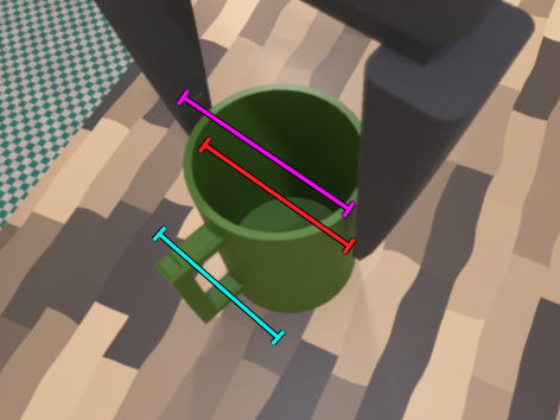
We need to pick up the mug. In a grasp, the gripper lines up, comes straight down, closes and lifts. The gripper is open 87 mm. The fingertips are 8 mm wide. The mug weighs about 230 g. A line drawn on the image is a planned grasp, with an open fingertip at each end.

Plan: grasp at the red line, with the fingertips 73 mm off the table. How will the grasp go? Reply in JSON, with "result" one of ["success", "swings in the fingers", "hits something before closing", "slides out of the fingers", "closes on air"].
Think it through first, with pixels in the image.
Open fingertips: (204, 144) and (349, 246)
Way in: clear.
The fingers overlap it by 20 mm from their tips.
Width at the pads: 78 mm
Once gripped, the pads press on it head-on.
Weight: about 230 g
Center of mass: (278, 226), 0 mm horizontally from the middle of where it's gripped
The pads can hold that.
Answer: {"result": "success"}
